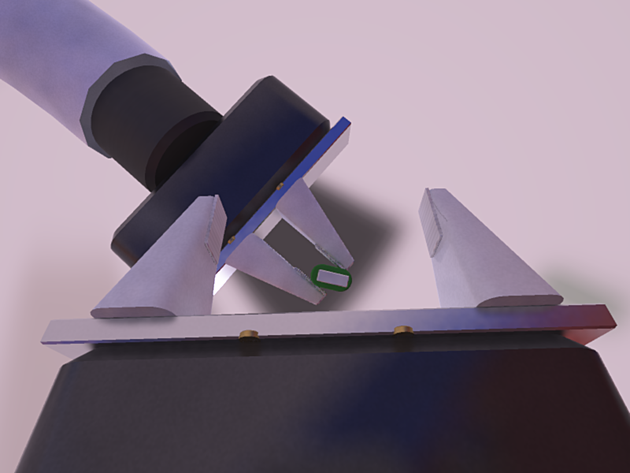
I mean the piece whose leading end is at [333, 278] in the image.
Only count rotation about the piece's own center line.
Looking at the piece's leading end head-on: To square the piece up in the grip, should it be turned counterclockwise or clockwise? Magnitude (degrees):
28 degrees clockwise
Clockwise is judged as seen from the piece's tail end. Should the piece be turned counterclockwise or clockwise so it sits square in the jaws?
counterclockwise
